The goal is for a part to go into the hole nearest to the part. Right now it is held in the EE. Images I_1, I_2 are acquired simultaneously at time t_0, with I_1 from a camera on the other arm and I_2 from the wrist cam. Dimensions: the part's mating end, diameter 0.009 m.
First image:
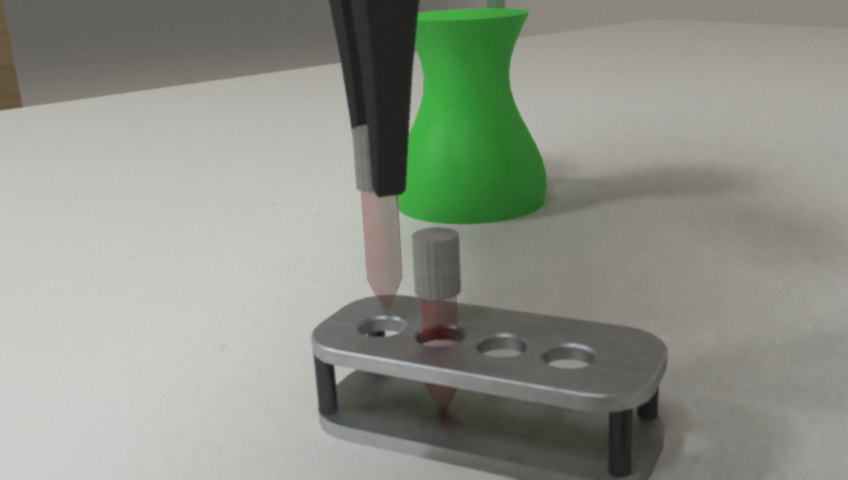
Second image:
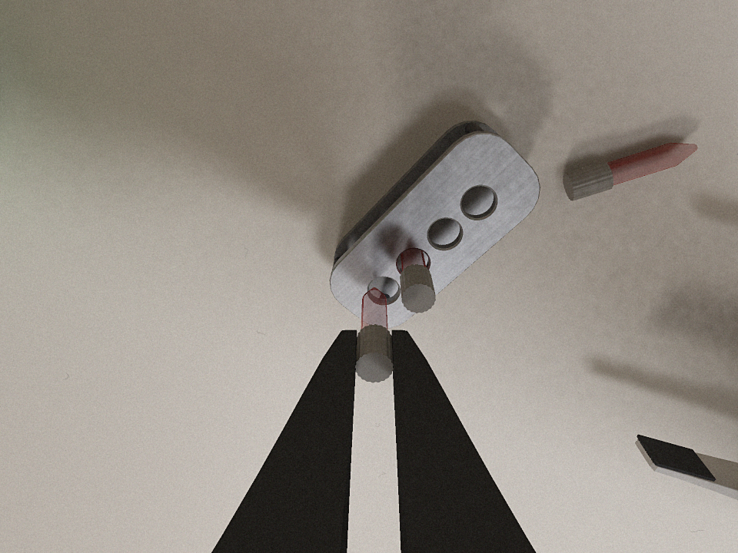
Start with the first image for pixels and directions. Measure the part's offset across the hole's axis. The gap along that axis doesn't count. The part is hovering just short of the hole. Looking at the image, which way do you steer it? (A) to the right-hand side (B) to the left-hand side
B
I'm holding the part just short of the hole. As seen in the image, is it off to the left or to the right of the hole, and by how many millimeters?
To the right, 2 mm
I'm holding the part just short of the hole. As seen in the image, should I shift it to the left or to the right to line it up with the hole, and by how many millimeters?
To the left, 2 mm
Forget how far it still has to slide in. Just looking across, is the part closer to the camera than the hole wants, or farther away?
farther away
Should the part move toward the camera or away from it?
toward
